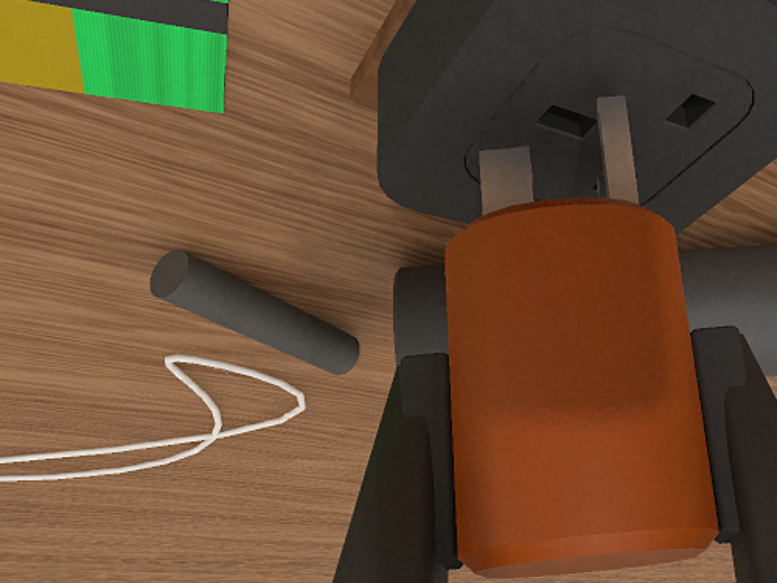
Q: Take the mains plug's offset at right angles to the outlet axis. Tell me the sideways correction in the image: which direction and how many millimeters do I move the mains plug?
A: Right, 9.2 mm

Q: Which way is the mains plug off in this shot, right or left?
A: It's off to the left.

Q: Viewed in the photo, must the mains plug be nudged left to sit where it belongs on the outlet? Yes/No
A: No

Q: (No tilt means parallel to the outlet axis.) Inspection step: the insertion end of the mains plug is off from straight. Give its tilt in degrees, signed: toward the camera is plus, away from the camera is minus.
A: 7°

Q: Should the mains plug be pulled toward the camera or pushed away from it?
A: pushed

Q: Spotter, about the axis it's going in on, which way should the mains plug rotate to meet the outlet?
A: Clockwise
